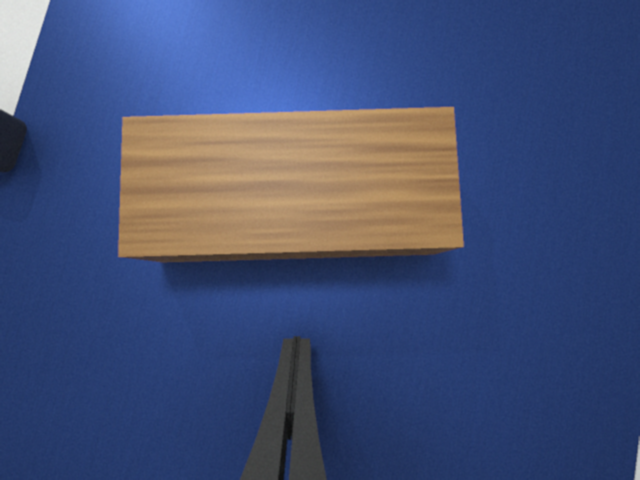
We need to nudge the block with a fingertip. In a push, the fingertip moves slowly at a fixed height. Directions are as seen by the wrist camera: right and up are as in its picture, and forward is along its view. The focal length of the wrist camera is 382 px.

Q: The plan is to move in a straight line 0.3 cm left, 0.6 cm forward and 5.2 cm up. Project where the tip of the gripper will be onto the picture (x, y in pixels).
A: (291, 217)

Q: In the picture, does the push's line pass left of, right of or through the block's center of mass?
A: Through it

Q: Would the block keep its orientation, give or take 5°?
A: Yes
